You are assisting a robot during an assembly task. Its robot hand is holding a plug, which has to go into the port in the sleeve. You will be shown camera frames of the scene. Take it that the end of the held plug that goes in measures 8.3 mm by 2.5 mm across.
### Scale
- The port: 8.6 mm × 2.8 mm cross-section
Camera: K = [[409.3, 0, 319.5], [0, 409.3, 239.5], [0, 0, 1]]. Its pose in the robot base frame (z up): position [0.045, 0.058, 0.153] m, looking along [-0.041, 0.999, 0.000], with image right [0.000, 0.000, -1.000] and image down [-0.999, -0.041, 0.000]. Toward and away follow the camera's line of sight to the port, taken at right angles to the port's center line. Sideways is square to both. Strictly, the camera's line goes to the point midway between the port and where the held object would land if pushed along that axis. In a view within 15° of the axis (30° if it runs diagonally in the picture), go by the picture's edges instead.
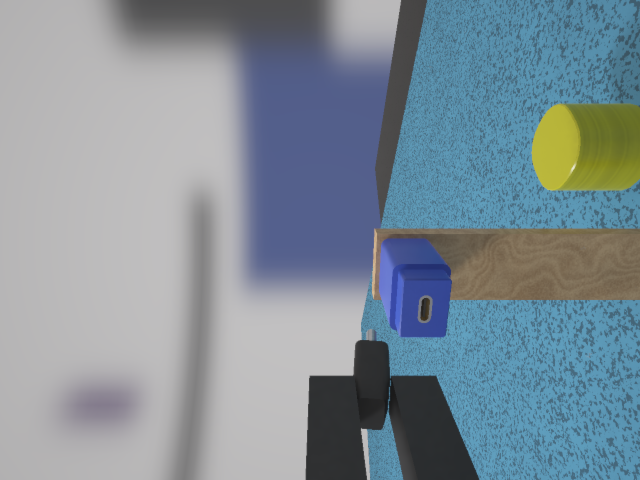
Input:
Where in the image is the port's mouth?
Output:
x=425, y=309

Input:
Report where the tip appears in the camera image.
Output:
x=371, y=341

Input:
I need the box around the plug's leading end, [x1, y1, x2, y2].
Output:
[365, 328, 376, 354]

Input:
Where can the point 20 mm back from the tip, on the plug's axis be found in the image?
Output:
x=370, y=399

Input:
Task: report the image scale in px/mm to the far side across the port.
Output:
2.7

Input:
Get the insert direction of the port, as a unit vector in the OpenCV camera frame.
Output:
[0.00, -0.32, 0.95]

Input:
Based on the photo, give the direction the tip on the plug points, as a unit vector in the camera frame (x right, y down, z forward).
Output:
[0.12, -0.39, 0.91]

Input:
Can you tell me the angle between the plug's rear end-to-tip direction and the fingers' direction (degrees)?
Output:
8°

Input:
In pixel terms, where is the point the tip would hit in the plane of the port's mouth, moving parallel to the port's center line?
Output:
x=360, y=292

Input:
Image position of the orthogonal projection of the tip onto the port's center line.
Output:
x=452, y=362

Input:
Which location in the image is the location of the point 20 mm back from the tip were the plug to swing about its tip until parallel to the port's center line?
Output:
x=382, y=394

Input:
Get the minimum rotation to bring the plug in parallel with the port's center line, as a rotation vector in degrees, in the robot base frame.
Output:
[6, -2, 4]

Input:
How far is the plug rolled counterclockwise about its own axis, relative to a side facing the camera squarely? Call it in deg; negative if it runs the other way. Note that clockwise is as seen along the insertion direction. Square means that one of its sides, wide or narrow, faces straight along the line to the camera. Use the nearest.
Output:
-2

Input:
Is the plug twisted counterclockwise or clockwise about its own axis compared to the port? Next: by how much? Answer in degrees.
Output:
0°

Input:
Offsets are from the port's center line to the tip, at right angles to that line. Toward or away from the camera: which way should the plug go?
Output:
Away from the camera

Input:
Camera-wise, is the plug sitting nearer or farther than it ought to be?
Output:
nearer

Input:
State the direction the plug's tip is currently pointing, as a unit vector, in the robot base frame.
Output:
[0.35, 0.93, -0.12]

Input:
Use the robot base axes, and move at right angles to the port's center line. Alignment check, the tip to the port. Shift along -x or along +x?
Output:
-x

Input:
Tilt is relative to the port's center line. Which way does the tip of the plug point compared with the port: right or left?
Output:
Right

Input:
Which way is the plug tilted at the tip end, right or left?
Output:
Right
